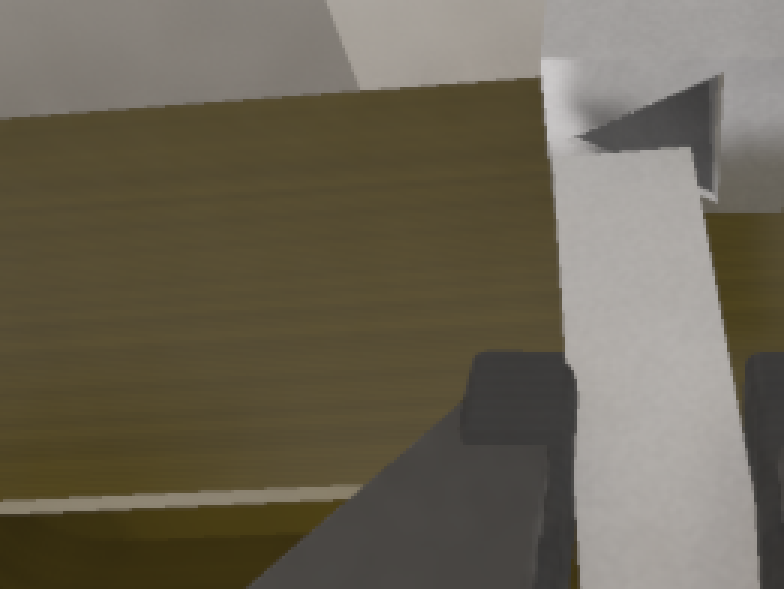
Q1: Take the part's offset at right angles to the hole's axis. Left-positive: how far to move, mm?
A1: -4.2 mm
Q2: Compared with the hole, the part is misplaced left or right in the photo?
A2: Left
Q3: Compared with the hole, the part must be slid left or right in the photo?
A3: Right
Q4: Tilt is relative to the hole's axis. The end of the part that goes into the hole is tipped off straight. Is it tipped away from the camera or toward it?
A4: away
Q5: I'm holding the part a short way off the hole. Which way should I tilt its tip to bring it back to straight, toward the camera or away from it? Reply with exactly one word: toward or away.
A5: toward
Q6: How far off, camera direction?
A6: 2.0 mm too far from the camera.
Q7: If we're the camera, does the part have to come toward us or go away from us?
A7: toward us
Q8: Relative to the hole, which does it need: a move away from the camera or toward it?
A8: toward
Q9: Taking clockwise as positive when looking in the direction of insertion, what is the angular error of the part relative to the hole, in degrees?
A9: 30°
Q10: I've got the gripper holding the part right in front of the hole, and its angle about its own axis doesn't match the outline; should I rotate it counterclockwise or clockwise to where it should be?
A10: Rotate it 30° counterclockwise.
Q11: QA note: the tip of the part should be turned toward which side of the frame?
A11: Right
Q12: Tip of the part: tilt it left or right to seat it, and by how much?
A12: Right by 6°
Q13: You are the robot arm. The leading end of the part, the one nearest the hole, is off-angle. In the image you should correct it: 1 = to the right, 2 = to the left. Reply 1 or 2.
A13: 1
